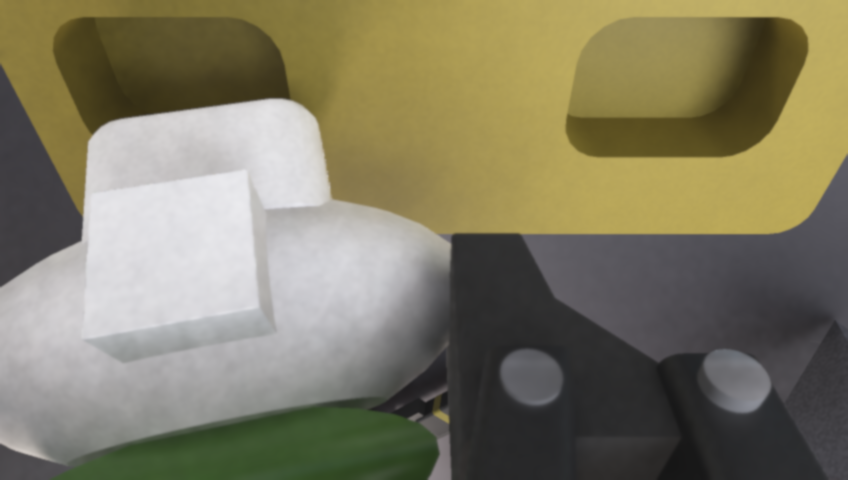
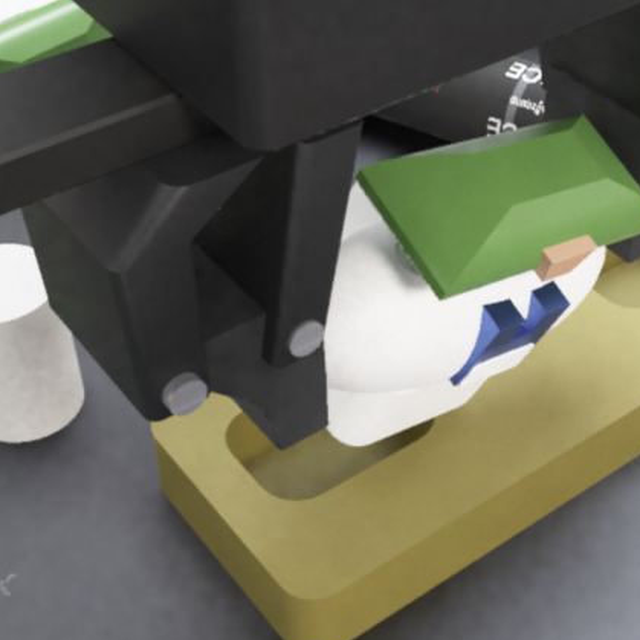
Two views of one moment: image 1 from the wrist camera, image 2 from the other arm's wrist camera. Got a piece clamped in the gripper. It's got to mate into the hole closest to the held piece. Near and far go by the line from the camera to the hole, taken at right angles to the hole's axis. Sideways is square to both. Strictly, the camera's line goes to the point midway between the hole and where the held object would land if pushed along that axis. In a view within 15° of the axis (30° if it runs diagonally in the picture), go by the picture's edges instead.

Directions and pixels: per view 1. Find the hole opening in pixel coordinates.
(179, 93)
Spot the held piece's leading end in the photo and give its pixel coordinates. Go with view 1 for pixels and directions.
(217, 151)
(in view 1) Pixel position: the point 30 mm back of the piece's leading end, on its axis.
(230, 369)
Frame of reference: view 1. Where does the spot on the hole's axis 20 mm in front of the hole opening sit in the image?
(121, 174)
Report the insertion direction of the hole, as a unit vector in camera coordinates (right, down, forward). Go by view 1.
[0.00, -0.66, 0.75]
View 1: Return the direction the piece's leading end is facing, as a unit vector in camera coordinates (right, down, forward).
[-0.21, -0.88, 0.44]
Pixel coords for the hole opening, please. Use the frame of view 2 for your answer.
(331, 424)
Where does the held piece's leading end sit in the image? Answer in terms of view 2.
(381, 379)
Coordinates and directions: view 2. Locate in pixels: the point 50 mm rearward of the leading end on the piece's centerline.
(542, 166)
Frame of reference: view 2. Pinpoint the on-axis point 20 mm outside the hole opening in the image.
(327, 329)
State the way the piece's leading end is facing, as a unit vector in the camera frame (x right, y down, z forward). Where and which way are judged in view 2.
[-0.42, 0.55, 0.72]
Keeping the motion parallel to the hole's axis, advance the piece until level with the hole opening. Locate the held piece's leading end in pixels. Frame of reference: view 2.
(381, 420)
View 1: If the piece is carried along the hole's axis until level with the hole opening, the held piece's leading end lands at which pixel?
(234, 118)
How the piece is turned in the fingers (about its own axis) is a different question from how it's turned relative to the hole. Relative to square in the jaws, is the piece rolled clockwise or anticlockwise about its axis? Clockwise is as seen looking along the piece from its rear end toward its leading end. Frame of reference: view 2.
clockwise
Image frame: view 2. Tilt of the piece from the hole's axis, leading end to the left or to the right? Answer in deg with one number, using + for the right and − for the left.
-22.7
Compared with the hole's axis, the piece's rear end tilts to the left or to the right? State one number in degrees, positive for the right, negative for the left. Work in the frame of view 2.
22.7
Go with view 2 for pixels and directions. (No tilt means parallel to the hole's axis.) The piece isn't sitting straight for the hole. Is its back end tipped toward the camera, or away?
Toward
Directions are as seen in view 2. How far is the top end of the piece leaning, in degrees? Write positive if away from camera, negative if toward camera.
-11.1°
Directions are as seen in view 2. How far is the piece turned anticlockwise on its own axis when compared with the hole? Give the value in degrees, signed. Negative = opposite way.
0.0
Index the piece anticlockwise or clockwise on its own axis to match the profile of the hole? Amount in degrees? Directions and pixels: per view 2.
0.0°
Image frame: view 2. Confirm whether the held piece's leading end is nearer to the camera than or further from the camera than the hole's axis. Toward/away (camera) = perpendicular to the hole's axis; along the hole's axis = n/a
further
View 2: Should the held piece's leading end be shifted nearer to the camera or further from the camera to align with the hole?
nearer
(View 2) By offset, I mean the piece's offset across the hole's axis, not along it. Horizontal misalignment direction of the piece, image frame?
right
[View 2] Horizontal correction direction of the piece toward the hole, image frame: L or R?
L
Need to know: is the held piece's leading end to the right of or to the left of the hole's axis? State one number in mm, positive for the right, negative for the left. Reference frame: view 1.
7.8
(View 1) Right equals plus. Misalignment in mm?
7.8 mm
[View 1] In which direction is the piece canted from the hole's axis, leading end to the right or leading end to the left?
left
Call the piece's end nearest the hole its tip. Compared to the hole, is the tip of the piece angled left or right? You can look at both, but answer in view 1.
Left.
